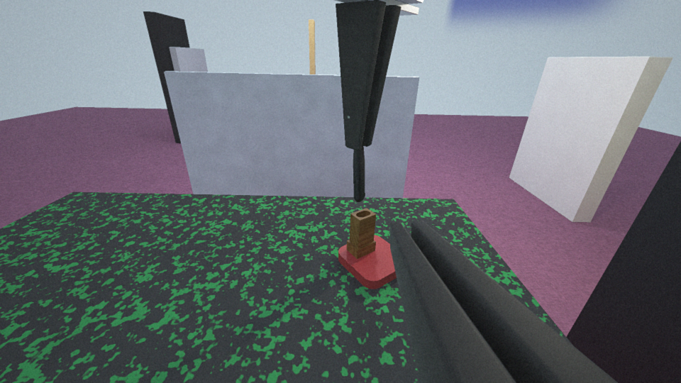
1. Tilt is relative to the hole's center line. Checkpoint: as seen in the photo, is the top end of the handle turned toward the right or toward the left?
left

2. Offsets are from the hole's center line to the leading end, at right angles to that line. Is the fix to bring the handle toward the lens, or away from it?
Toward the lens, 3.3 mm.

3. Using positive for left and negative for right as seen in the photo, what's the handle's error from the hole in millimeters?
+5.0 mm

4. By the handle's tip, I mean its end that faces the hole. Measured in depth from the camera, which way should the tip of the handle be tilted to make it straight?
Away from the camera

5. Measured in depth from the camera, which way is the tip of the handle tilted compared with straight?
Toward the camera
